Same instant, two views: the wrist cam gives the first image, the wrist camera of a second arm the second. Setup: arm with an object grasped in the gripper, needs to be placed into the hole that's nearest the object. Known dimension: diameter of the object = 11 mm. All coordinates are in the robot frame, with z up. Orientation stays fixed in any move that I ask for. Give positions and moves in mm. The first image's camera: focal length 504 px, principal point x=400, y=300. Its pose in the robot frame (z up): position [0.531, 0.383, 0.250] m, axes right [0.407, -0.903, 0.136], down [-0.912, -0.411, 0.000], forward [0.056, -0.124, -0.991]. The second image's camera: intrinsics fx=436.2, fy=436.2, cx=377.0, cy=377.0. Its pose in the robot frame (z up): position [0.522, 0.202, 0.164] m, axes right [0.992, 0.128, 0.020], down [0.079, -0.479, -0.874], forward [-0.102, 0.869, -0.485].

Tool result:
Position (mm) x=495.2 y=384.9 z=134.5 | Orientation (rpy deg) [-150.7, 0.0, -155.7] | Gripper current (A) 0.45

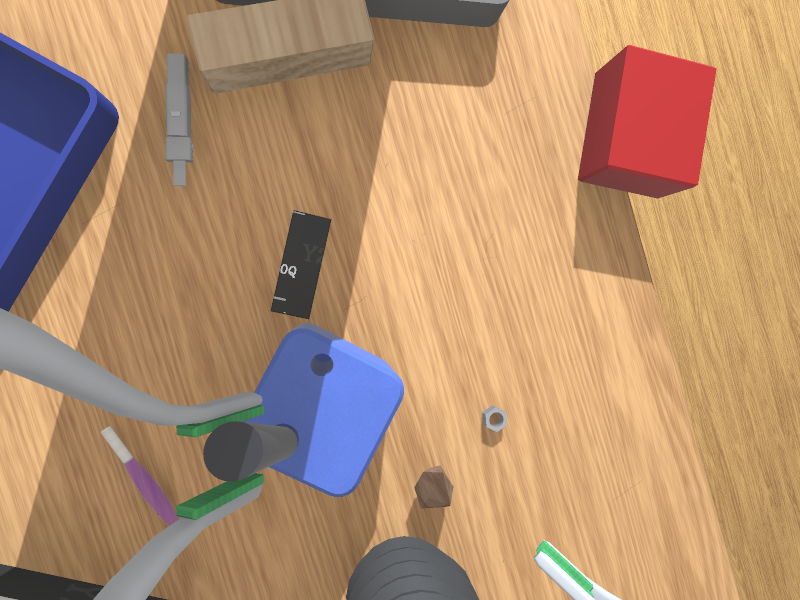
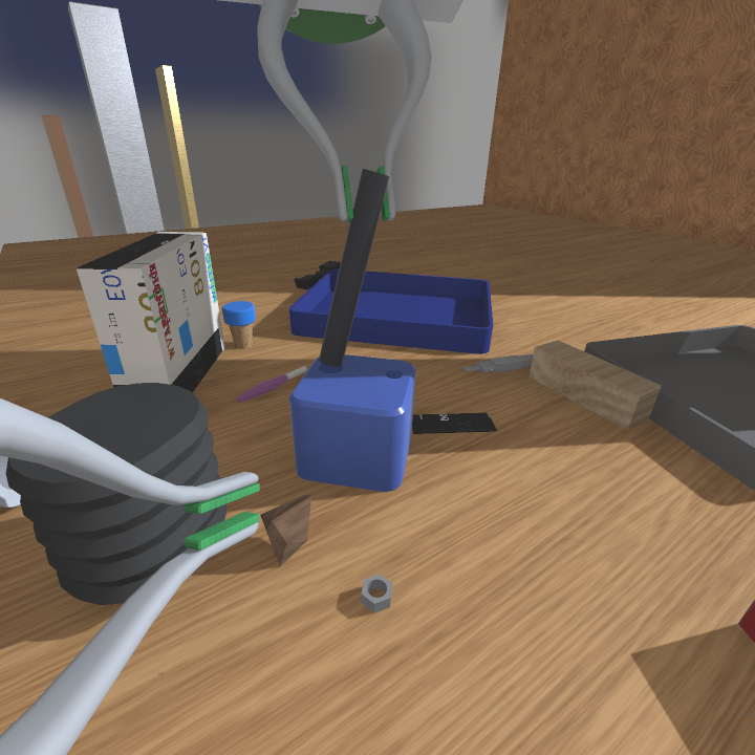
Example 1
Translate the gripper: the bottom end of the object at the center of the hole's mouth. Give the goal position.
x=495.4 y=384.9 z=131.4
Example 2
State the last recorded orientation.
[-150.7, 0.0, -155.7]
